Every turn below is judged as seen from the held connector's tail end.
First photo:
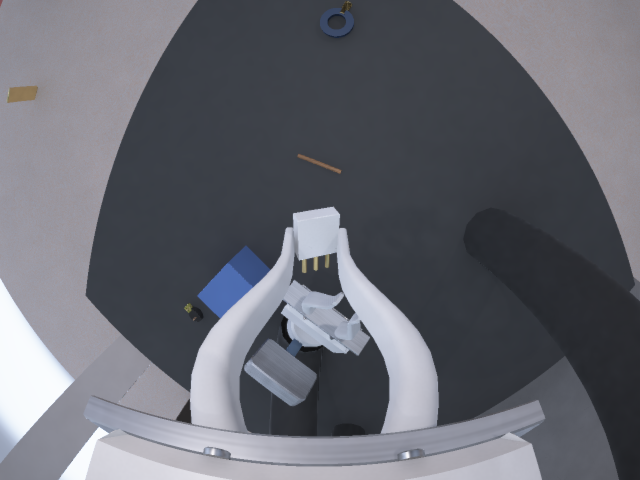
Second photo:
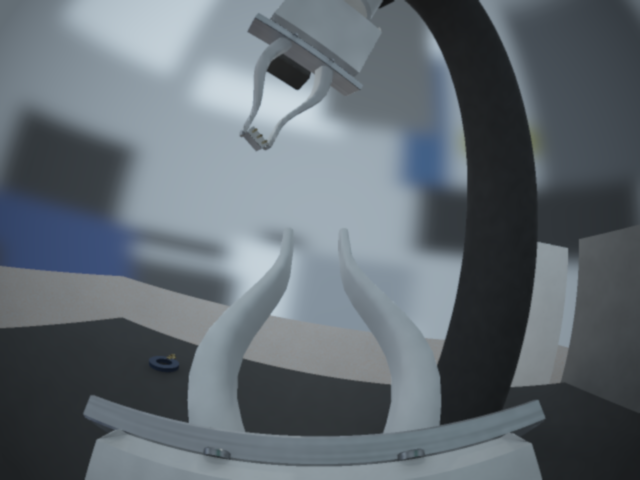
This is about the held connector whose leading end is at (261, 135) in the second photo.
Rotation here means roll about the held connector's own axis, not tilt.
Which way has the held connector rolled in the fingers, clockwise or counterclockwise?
Counterclockwise
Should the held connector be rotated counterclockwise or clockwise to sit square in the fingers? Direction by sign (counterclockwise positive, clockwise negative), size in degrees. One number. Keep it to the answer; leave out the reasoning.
-20
